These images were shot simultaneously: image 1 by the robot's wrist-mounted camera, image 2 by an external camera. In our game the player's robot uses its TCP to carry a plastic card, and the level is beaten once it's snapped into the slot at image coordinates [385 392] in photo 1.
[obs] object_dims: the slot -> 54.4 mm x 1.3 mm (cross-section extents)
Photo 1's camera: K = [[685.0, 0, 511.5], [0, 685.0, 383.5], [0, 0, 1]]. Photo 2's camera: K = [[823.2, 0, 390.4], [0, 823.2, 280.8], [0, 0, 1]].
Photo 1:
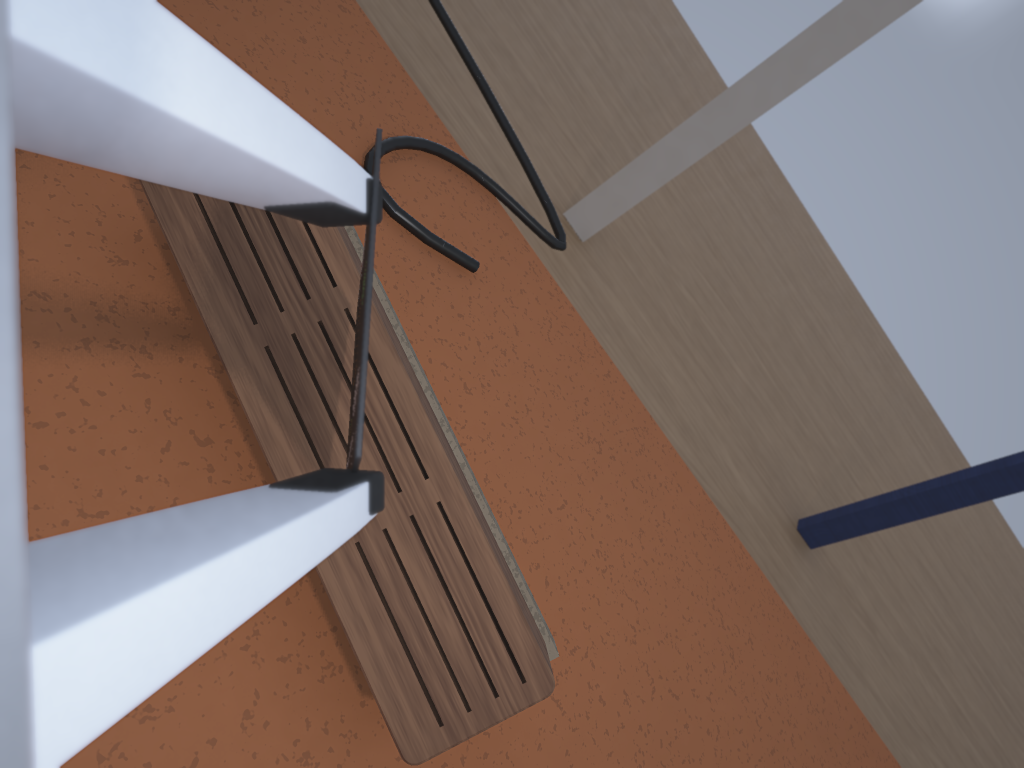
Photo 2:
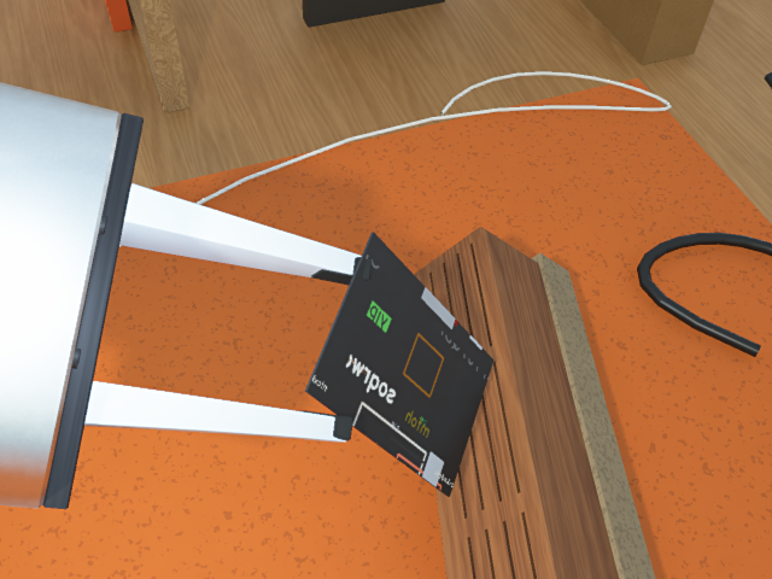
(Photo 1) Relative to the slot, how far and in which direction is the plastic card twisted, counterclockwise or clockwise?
It's twisted 28° clockwise.

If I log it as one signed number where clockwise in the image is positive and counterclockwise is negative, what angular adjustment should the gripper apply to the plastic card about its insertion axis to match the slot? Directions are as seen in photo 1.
-28°

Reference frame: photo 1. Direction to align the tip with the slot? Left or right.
Right

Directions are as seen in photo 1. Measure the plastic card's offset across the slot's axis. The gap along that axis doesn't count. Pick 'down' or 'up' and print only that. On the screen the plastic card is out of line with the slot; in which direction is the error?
down

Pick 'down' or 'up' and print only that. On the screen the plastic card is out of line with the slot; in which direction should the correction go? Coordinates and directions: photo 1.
up

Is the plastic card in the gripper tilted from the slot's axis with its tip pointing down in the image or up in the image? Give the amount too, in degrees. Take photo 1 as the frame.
8° down

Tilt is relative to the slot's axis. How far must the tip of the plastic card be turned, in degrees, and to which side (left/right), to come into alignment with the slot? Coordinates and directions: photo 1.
13 degrees, right

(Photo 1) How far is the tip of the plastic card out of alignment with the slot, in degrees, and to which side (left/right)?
13 degrees, left

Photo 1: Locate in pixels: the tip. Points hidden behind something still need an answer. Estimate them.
(352, 403)

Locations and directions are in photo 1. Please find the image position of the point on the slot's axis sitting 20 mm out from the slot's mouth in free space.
(372, 384)

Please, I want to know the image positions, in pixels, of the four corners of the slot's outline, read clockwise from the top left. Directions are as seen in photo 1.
(345, 312), (349, 310), (427, 474), (423, 476)

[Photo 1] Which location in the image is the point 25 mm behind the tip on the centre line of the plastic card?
(355, 381)

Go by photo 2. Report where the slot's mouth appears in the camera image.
(505, 423)

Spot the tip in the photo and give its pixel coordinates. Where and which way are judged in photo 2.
(471, 426)

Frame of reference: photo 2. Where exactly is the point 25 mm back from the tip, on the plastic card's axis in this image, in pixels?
(439, 396)

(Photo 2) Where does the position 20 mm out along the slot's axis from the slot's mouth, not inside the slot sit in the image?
(469, 406)

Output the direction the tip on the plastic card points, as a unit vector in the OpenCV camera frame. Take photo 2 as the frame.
[0.52, 0.52, 0.68]

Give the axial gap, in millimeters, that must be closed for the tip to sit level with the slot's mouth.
9.1 mm

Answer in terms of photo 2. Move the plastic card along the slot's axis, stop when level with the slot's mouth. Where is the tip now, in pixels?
(488, 433)

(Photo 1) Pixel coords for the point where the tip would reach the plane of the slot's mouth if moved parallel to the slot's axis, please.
(359, 406)

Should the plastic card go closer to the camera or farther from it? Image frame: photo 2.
Closer

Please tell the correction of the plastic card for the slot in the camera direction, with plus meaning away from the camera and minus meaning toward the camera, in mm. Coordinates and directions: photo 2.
-6.1 mm
